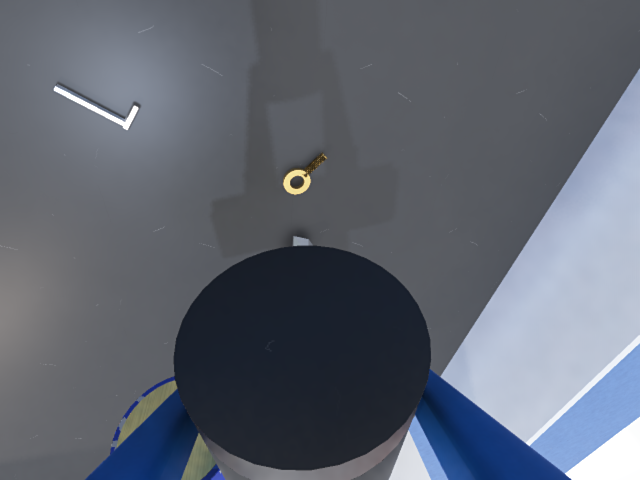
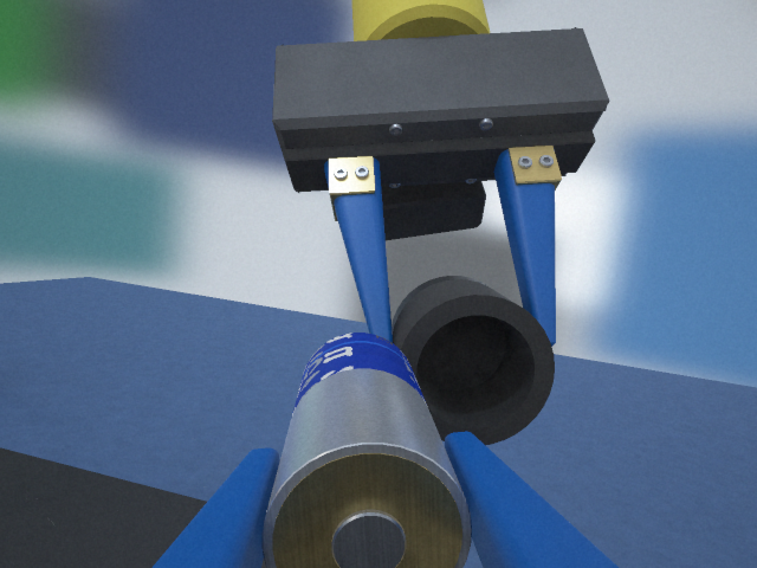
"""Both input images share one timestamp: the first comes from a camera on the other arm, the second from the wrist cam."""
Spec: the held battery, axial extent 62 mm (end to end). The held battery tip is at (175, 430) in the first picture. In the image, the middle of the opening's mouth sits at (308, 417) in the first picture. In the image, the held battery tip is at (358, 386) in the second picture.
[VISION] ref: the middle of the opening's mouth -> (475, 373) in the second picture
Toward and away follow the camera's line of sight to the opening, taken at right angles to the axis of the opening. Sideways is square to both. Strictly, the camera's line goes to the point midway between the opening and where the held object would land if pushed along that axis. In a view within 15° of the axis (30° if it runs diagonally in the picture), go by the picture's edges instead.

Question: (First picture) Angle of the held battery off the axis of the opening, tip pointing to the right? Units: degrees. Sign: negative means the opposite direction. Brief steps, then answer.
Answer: Tip at (175, 430)
30 mm back along its center line: (205, 467)
If it were straight, that would be at (200, 468)
The difference has a component of 5.4 px to the right
At about 3.51 px/mm, that's 5.4 / 3.51 = 1.5 mm
Its rear end leans asin(1.5 / 30) = 3° that way, so its tip points to the left
=> -3
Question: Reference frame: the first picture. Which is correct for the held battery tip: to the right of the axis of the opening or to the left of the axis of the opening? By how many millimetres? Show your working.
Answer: Tip at (175, 430), opening at (308, 417)
Gap along the axis ≈ 3.1 mm
Pushed straight in, it lands at (172, 426)
Its miss has a component of 132.3 px to the left
Scale that way ≈ 4.11 px/mm
Offset = 132.3 / 4.11 = 32.2 mm
=> 32.2 mm left
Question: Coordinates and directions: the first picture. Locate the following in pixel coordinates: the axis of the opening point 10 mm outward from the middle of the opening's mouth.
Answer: (309, 432)
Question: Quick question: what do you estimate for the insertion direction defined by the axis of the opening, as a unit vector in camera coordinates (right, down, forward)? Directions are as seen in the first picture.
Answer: [0.00, -0.74, -0.67]
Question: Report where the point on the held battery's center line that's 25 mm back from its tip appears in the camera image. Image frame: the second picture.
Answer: (361, 428)
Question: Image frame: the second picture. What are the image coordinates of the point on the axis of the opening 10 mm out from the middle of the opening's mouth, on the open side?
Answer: (484, 386)
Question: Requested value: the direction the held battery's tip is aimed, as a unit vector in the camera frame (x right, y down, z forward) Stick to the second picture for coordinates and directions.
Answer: [-0.07, -0.17, 0.98]
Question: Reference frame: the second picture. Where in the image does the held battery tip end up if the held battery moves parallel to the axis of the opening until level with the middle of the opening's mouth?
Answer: (358, 382)
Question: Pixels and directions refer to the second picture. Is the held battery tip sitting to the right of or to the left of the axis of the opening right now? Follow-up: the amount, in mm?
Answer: 34.6 mm left
